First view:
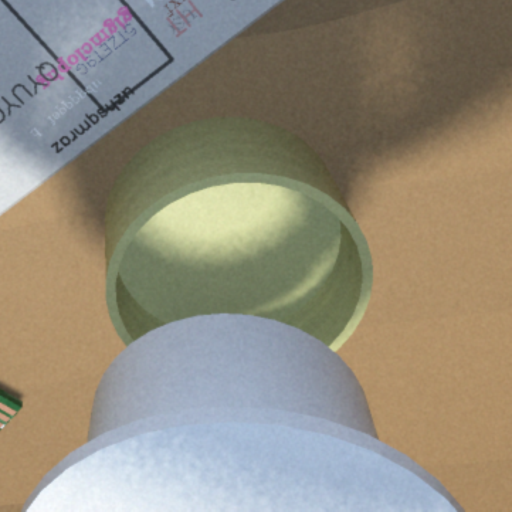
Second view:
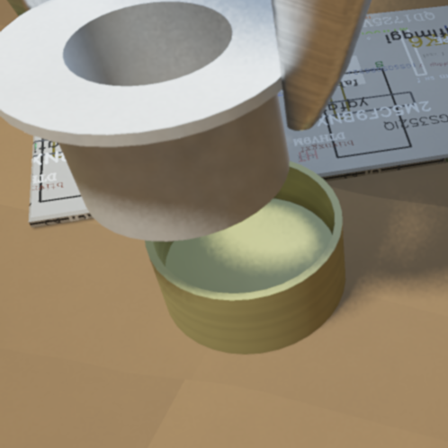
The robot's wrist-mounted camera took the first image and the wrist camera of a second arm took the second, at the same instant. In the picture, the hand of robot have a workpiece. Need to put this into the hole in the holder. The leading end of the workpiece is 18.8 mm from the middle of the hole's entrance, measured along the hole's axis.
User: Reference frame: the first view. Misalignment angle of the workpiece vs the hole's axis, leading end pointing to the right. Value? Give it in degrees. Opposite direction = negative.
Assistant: 5

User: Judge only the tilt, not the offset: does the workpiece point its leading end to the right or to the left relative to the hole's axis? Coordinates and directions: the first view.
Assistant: Right

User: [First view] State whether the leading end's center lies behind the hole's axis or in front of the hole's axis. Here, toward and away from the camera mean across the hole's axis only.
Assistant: Behind

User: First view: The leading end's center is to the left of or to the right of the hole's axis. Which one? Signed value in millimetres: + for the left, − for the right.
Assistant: 5.2

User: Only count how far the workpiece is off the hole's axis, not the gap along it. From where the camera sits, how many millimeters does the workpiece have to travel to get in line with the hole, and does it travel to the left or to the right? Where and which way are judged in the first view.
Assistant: 5.2 mm, to the right

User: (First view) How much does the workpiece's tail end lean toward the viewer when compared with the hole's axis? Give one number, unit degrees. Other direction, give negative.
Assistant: 4

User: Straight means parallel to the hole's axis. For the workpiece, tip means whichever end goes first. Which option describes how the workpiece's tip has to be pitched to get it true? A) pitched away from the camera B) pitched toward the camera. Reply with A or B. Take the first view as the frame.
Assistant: B

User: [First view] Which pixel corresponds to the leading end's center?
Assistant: (227,428)

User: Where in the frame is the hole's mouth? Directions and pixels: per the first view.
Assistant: (237,289)

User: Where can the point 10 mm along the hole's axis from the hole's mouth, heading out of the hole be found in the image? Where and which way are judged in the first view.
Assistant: (249,335)

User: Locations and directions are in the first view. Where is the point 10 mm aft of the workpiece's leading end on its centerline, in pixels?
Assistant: (231,490)

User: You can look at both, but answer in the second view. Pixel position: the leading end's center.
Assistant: (188,171)

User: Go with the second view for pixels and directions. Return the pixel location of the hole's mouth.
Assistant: (245,222)

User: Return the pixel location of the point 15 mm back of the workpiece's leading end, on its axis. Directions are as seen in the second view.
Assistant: (166,97)

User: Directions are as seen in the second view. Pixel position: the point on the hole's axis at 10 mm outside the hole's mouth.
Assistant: (238,186)

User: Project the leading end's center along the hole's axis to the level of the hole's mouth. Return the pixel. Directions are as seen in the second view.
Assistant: (207,242)

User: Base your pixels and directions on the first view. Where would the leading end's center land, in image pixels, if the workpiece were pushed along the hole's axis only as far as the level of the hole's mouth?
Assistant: (209,331)

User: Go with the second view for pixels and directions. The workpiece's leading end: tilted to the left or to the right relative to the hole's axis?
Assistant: Right
